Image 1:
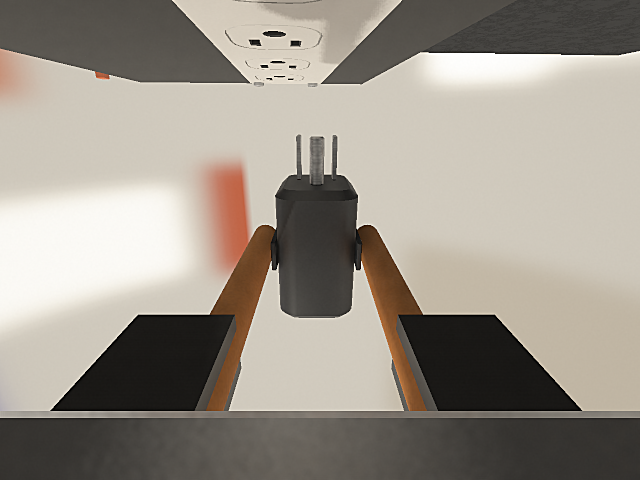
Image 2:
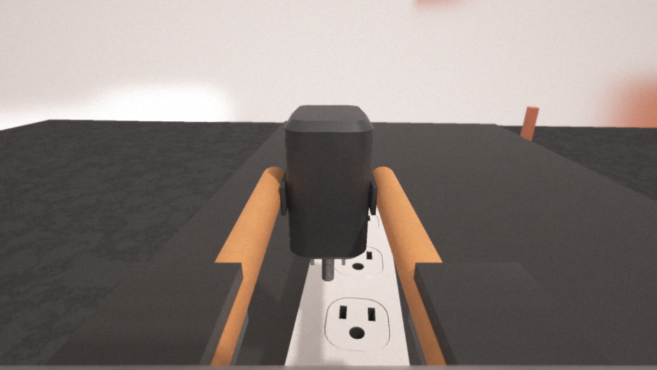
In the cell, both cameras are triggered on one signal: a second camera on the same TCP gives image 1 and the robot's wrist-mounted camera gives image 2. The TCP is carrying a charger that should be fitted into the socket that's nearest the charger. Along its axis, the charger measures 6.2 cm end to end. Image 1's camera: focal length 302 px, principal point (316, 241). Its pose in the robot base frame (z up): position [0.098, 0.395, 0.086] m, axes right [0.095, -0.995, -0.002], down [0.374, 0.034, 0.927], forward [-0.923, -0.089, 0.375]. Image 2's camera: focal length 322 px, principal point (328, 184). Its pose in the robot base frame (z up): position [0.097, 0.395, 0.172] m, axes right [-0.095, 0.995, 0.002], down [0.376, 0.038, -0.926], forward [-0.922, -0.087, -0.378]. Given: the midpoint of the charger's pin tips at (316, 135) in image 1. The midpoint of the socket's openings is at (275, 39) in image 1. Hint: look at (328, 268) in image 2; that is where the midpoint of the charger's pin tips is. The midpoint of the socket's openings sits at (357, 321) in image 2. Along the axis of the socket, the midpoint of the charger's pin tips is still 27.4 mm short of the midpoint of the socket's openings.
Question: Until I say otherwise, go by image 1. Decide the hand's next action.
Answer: Turn the charger 5.5° clockwise, as seen from its rear end. Move the charger 13 mm left. Then guide it straight in.

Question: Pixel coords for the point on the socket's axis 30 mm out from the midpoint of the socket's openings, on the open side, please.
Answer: (279, 144)

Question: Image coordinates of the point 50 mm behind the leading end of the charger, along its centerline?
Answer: (316, 269)

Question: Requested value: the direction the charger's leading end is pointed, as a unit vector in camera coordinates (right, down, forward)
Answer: [0.01, -0.93, -0.37]

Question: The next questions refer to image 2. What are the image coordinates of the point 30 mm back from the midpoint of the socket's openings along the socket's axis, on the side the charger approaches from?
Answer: (359, 264)

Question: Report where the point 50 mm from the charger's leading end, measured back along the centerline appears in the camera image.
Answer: (328, 148)

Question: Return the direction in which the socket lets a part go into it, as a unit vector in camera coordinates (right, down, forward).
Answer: [0.00, 0.93, 0.38]

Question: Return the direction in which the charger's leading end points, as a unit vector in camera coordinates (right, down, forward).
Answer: [-0.01, 0.92, 0.38]

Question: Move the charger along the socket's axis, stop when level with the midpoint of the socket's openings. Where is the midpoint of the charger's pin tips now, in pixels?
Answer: (327, 321)

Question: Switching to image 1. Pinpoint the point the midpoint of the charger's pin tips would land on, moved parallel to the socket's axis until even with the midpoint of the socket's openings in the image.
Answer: (317, 39)
